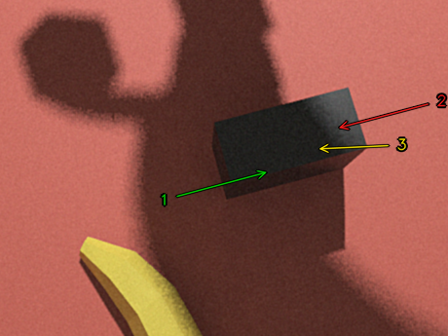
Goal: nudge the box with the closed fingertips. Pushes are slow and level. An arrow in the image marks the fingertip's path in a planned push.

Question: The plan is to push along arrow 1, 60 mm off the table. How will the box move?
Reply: It slides, and turns counterclockwise by about 10° (seen from above).
